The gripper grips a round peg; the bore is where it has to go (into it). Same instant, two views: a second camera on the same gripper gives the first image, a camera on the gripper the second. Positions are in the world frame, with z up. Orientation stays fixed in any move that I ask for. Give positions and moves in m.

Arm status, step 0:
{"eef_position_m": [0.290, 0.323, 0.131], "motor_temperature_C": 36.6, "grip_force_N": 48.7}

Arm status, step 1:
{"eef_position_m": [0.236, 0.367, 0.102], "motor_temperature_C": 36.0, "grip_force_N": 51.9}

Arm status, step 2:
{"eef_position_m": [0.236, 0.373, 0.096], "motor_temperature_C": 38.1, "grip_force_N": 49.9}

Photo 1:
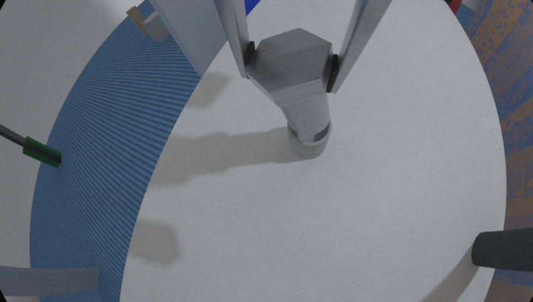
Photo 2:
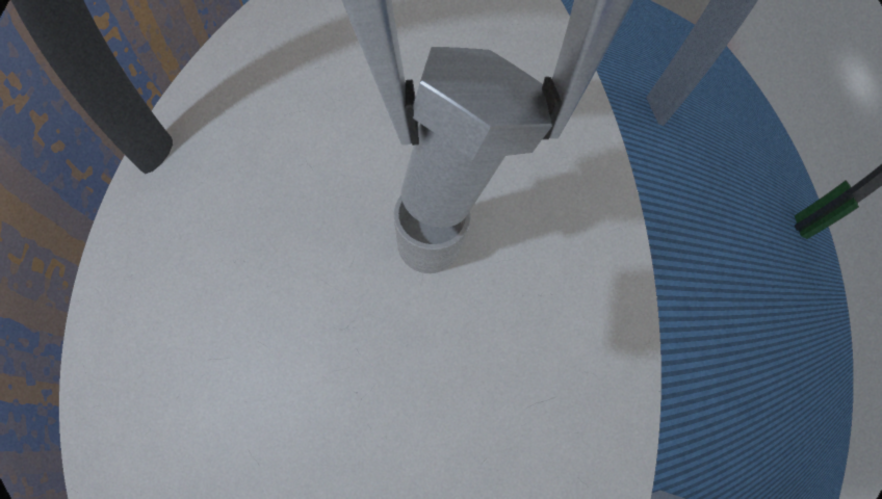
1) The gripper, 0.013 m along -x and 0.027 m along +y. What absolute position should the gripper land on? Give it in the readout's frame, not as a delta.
[0.223, 0.400, 0.096]
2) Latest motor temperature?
38.1 C
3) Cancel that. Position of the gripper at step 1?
[0.236, 0.367, 0.102]
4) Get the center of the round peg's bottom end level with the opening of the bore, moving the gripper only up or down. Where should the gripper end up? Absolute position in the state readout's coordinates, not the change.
[0.236, 0.373, 0.083]
